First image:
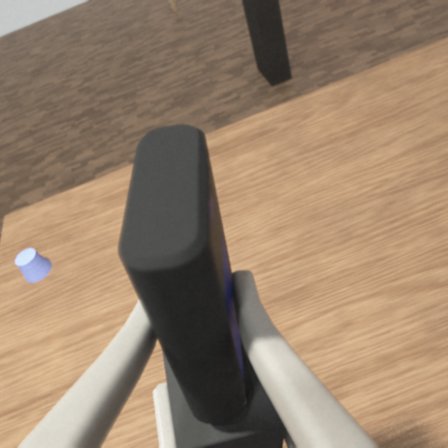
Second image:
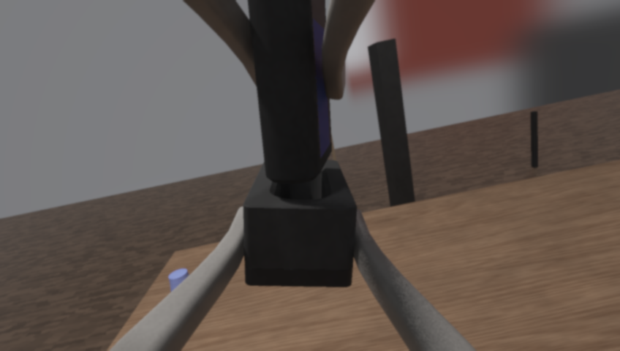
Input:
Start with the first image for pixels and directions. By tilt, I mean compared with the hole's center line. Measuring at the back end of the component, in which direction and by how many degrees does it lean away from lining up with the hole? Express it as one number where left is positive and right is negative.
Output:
+5°

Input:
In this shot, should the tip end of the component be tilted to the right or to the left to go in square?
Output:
It should be tilted to the left.

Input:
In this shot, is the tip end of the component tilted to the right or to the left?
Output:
It's tilted to the right.

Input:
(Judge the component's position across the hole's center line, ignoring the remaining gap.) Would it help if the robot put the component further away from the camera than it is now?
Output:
Yes

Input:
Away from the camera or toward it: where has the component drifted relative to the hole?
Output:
Toward it

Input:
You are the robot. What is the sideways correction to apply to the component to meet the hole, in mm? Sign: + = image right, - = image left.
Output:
-1.4 mm

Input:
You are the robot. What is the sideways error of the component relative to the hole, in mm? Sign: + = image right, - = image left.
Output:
+1.4 mm

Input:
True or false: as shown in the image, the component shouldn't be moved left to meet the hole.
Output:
False

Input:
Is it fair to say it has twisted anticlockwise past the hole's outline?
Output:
No

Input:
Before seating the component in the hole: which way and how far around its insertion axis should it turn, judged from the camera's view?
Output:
counterclockwise 11°

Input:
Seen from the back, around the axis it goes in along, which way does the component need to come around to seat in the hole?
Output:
Counterclockwise
